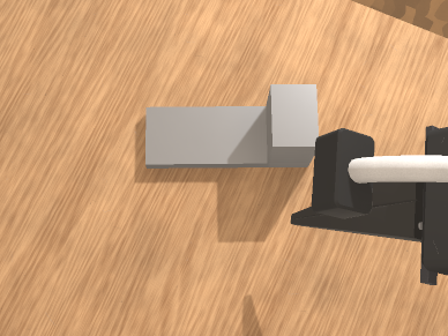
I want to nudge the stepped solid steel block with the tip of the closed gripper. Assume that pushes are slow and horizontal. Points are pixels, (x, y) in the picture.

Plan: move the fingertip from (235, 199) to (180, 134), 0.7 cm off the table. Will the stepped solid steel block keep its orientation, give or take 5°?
No.
